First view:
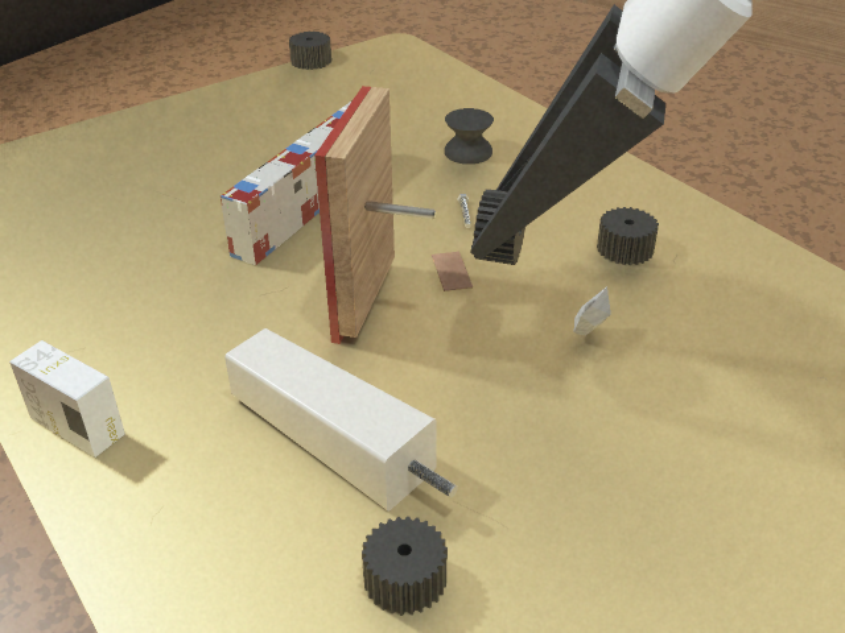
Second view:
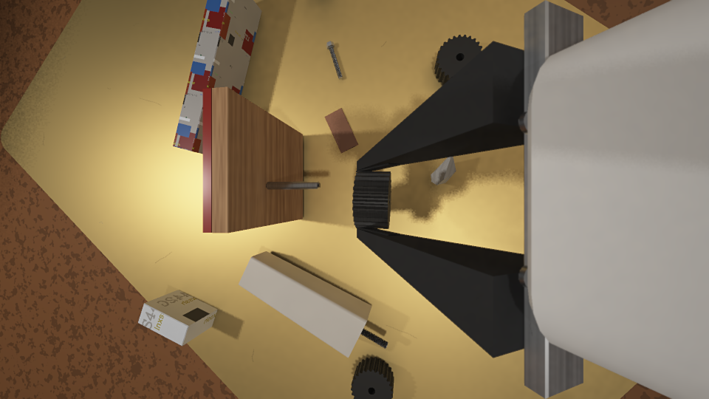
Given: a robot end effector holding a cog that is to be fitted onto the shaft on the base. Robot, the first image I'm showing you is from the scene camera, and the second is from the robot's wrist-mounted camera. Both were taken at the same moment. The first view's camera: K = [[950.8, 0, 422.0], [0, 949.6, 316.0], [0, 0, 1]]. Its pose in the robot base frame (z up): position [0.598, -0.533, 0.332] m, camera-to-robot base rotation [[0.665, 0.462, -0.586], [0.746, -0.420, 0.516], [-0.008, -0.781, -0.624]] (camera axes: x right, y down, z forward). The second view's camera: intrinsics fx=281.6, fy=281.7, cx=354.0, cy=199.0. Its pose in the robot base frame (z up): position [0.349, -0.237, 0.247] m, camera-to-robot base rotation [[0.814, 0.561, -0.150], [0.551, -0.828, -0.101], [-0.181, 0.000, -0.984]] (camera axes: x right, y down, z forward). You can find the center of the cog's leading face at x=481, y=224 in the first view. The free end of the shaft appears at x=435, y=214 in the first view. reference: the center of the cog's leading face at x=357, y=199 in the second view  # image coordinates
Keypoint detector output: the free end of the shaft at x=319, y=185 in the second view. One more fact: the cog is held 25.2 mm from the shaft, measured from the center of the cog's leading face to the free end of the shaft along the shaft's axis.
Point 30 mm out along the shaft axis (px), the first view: x=494, y=222
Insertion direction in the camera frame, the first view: [-0.97, -0.15, 0.20]
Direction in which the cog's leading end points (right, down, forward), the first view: [-0.96, -0.17, 0.22]
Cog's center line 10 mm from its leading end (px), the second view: x=373, y=199
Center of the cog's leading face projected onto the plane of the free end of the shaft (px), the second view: x=318, y=199
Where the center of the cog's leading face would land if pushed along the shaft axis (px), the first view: x=431, y=217
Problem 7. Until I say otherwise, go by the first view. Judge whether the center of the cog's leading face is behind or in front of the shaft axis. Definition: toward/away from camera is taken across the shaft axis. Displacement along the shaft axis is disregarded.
In front
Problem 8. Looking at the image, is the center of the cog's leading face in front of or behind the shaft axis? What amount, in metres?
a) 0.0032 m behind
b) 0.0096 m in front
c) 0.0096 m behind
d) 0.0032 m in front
b
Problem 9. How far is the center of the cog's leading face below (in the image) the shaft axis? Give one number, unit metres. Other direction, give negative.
+0.0017
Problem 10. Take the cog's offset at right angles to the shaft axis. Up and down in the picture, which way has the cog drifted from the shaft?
Down
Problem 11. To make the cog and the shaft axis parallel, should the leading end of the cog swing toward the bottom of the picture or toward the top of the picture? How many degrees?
1° down
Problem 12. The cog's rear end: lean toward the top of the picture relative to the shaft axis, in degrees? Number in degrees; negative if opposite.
-1
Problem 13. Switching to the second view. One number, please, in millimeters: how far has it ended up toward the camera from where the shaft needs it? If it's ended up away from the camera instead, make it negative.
+4.1 mm
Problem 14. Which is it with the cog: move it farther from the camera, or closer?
Move it farther from the camera, 4.1 mm.
